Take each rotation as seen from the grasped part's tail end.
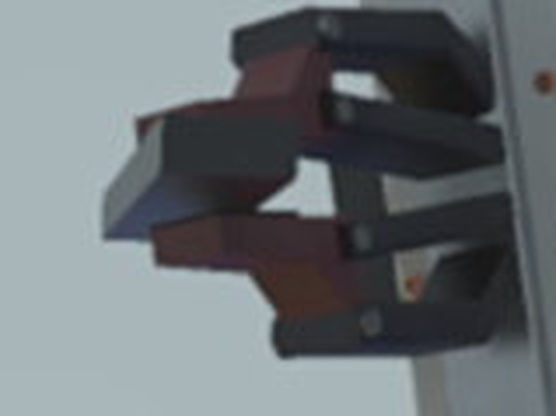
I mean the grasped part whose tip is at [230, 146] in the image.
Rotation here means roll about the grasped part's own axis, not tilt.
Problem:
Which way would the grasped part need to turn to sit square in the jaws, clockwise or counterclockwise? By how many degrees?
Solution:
11 deg clockwise
